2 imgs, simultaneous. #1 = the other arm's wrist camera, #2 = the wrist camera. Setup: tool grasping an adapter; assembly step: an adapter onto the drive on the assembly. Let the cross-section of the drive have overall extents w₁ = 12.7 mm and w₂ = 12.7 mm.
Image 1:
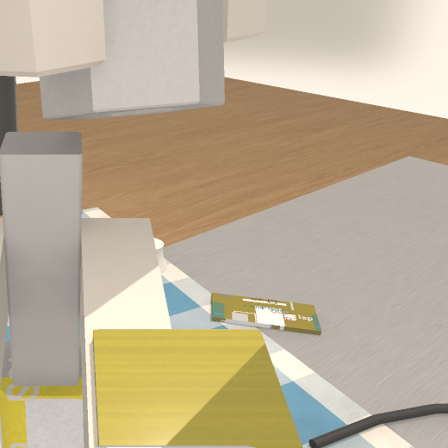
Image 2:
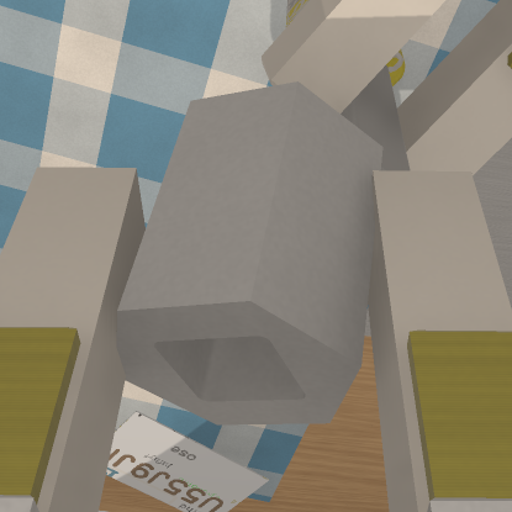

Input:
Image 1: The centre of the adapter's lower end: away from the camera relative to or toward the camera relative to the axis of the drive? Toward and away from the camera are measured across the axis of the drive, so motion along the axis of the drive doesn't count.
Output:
Away

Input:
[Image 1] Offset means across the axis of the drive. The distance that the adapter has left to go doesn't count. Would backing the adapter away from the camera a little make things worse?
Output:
Yes

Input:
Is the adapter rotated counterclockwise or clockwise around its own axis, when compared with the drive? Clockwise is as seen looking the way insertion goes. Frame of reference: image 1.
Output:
Clockwise

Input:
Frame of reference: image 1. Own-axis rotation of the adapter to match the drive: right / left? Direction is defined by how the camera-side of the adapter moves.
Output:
Right

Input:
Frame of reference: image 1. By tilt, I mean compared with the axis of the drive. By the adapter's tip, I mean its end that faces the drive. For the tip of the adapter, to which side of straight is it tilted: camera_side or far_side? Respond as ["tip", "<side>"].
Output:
["tip", "camera_side"]

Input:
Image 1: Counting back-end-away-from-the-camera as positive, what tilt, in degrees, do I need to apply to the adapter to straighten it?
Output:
-16 degrees
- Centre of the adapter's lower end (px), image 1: x=133, y=112
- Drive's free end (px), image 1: x=42, y=142
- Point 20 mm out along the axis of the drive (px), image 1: x=39, y=5
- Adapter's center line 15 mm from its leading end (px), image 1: x=128, y=10
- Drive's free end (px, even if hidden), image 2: x=356, y=200
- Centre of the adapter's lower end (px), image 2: x=278, y=160
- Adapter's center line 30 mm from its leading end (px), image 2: x=234, y=358
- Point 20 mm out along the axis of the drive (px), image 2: x=365, y=290
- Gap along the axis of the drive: 4.6 mm
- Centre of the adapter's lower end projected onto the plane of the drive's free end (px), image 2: x=279, y=143
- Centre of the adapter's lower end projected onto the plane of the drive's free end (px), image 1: x=132, y=140

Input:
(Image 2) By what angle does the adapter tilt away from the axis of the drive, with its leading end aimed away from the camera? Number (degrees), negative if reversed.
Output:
-15
